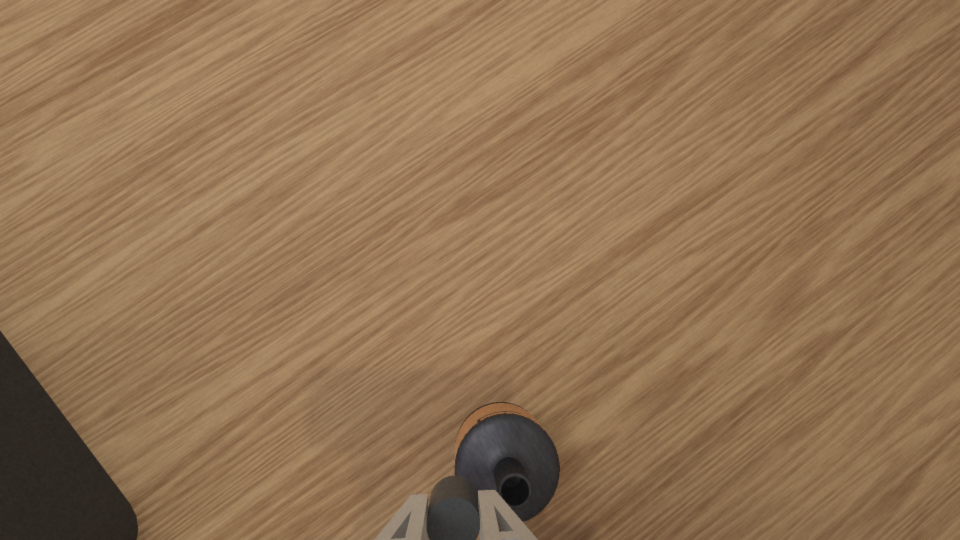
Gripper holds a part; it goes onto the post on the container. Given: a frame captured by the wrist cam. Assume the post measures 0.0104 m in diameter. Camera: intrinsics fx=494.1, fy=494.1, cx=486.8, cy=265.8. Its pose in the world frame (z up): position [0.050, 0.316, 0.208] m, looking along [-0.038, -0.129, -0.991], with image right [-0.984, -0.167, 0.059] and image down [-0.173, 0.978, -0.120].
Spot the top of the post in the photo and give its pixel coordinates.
(515, 490)

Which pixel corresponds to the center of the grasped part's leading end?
(453, 499)

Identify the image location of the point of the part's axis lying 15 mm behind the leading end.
(453, 521)

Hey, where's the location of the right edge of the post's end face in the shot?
(531, 487)

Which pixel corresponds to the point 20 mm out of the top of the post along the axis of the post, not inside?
(523, 516)

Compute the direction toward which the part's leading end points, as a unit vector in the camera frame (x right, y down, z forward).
[-0.06, 0.09, 0.99]

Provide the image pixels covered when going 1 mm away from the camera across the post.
3.5

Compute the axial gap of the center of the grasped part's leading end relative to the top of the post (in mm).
7 mm

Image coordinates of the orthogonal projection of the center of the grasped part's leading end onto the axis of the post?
(517, 498)

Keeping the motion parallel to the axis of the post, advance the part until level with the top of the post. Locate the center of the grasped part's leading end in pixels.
(453, 491)

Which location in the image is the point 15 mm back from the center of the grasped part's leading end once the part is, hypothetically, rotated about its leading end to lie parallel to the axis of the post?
(453, 520)

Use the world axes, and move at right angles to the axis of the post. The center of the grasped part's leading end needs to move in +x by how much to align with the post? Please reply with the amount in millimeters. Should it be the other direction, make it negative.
-18

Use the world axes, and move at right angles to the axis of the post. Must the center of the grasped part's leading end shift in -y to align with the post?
yes

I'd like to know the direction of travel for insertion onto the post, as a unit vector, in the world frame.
[0.00, 0.00, -1.00]

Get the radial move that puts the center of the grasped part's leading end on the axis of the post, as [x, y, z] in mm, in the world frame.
[-18.1, -3.0, 0.0]

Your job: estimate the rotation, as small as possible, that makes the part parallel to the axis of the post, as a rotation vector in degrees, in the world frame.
[1, 0, 0]

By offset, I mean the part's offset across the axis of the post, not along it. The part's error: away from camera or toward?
Toward the camera.
